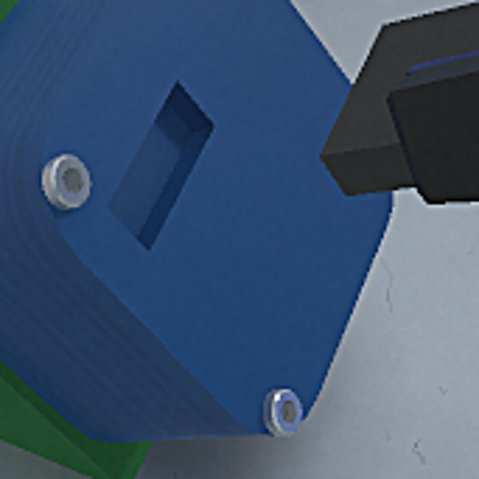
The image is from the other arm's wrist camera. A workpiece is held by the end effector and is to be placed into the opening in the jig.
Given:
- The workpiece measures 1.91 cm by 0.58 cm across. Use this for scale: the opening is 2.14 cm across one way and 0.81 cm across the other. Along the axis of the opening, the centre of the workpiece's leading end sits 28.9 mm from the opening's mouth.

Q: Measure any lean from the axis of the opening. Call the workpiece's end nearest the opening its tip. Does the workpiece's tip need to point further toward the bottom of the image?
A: Yes
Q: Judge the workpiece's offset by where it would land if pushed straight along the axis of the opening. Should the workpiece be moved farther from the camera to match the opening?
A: Yes
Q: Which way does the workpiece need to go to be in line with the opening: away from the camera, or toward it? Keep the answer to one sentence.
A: It needs to go away from the camera.
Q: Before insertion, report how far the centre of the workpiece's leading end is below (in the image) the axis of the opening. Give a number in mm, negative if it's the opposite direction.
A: 0.2
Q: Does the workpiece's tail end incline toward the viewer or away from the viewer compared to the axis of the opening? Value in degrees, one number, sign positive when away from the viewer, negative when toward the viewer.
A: 2
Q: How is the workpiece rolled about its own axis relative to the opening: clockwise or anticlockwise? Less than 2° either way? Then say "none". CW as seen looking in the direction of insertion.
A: none
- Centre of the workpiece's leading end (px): (359, 109)
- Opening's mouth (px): (163, 164)
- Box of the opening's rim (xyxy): [106, 80, 215, 252]
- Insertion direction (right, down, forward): [-0.63, 0.10, 0.77]
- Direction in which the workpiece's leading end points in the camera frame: [-0.67, 0.03, 0.74]
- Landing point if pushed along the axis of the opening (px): (159, 167)
